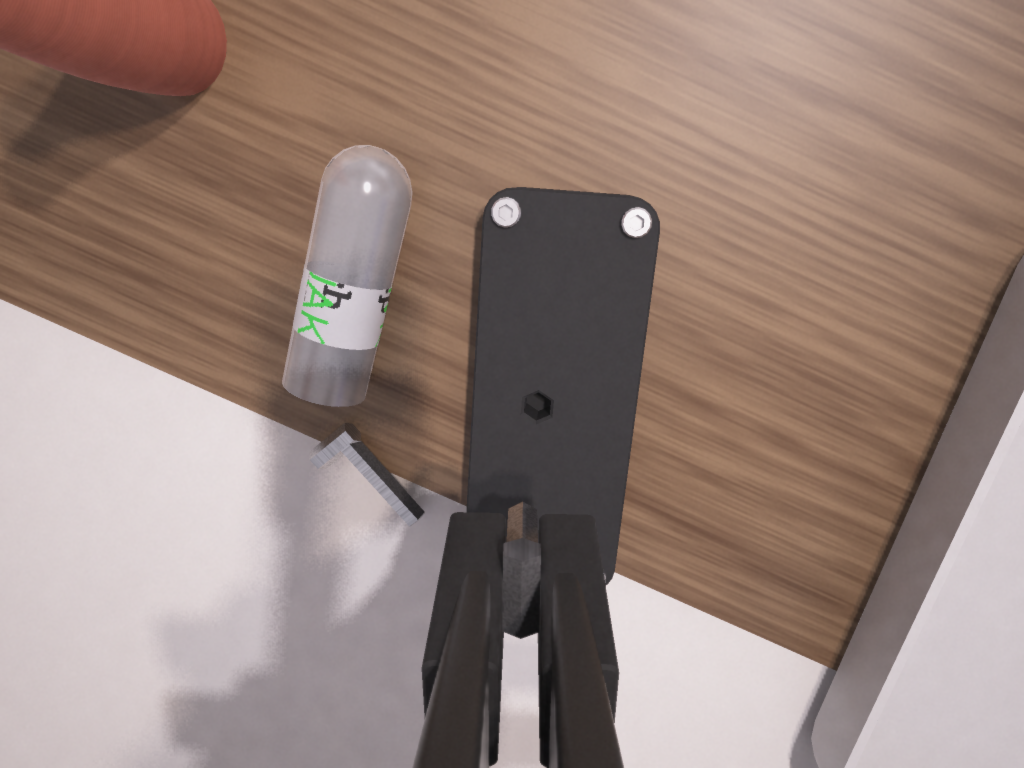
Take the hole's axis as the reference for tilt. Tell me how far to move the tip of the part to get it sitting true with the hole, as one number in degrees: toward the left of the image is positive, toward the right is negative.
-5°
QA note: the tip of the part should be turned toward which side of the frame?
Right
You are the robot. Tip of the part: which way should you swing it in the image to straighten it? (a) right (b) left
a
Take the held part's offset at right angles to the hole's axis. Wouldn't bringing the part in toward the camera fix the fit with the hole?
Yes
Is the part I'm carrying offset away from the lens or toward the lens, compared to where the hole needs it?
It's offset away from the lens.
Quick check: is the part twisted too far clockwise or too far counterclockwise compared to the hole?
counterclockwise
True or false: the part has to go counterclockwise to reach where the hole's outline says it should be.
False.
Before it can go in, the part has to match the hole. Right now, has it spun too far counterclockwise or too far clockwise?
counterclockwise
